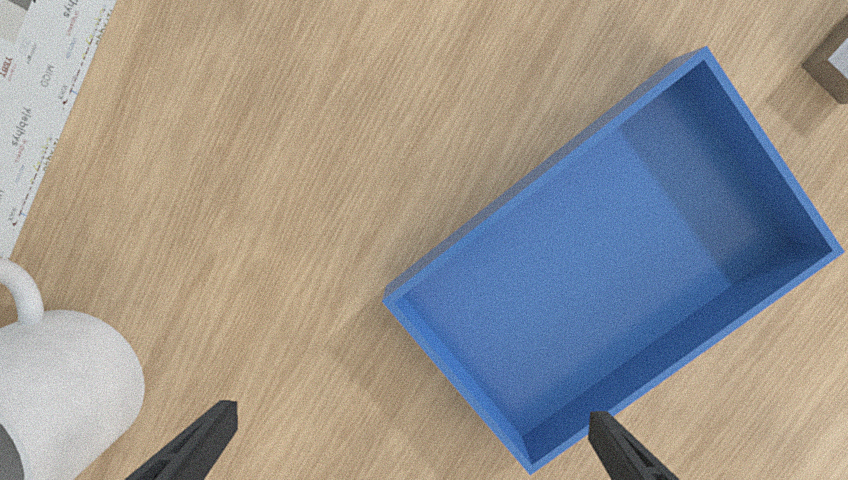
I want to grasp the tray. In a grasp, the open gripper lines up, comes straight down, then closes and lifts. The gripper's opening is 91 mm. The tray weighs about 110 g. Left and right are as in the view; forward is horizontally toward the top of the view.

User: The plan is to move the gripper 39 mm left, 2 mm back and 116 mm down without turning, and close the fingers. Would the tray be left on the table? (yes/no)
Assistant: no
